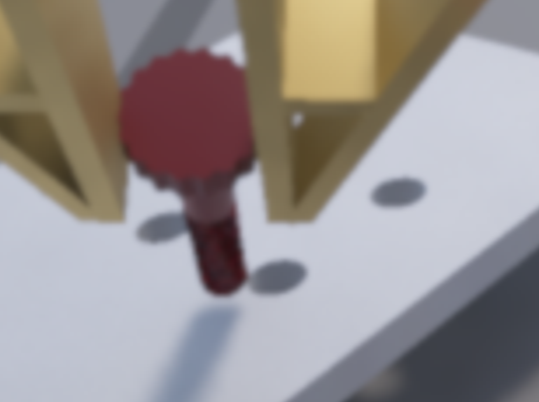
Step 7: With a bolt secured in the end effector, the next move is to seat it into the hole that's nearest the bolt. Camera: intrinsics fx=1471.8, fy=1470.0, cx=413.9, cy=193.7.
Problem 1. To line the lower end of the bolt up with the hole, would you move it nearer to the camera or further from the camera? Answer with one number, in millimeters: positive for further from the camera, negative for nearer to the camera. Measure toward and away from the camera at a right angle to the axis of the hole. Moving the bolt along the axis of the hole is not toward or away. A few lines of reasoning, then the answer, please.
Lower end at (223, 275), hole at (276, 277)
Gap along the axis ≈ 3.7 mm
Pushed straight in, it lands at (231, 305)
Its miss has a component of 16.1 px nearer to the camera
Scale that way ≈ 5.42 px/mm
Offset = 16.1 / 5.42 = 3.0 mm
=> +3.0
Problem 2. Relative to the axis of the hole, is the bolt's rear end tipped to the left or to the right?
right
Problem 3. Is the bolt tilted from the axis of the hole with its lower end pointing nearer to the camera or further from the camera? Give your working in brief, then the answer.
If it were straight, the bolt would be seen about 57° from end-on
It's seen about 23° from end-on
Its rear end leans 57 - 23 = 34° nearer to the camera, so its lower end points further from the camera
=> further
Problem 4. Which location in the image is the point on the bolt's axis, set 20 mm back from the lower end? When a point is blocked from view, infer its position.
(206, 189)
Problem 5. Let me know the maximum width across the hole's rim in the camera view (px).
63 px
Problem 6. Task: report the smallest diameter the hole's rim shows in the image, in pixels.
34 px
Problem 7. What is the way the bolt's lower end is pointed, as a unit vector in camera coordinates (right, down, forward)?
[-0.04, 0.43, 0.90]
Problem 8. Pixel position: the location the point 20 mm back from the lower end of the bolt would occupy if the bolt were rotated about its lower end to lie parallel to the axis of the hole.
(177, 100)
